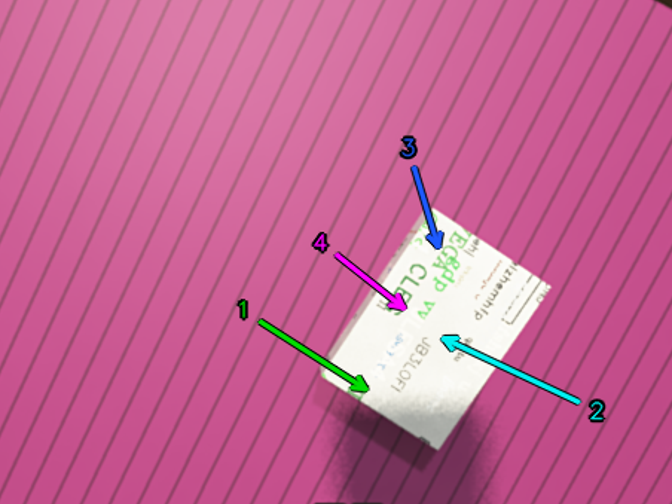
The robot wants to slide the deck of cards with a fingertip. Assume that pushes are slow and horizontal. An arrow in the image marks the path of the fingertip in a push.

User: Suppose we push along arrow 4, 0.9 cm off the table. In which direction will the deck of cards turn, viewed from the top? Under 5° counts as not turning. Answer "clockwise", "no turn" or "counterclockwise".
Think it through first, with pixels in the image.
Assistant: The push goes from (337, 255) to (403, 307).
In the image, it goes mostly right.
The center of mass is at (431, 328).
The push's line passes through the center of mass.
Pushing right, through the center of mass, slides it with almost no turn.
Answer: no turn
